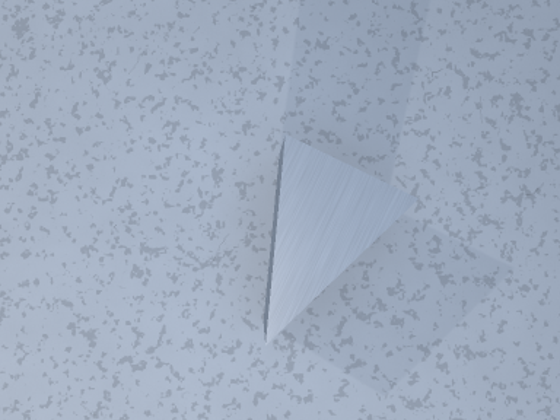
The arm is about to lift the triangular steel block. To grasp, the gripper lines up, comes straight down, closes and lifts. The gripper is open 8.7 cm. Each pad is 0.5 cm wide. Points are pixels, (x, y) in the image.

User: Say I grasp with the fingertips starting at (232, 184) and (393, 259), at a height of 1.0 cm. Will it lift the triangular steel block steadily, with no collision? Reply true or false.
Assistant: true
